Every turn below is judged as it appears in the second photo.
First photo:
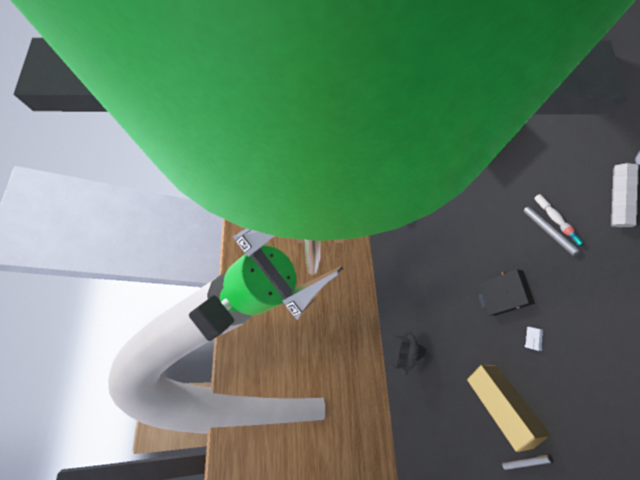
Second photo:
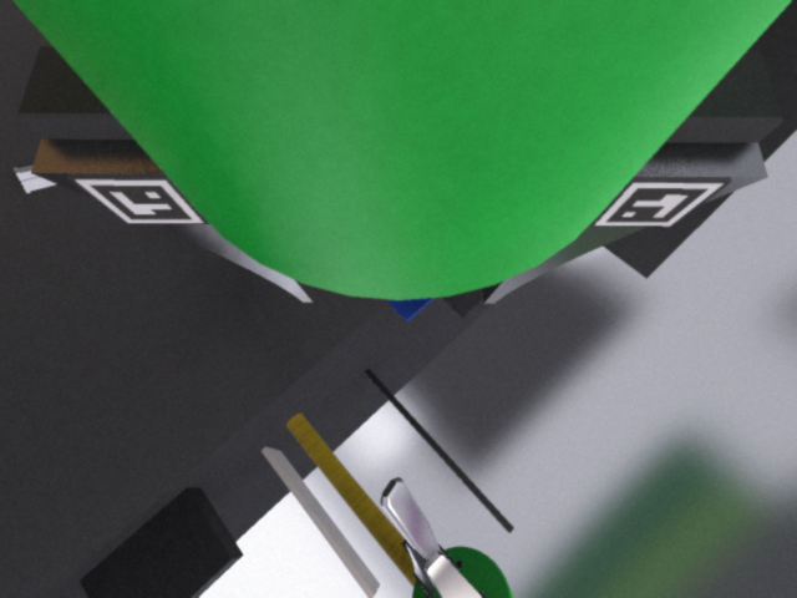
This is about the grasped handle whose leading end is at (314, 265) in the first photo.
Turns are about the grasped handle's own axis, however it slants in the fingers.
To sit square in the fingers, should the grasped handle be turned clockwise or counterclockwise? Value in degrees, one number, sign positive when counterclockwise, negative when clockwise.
-14.7
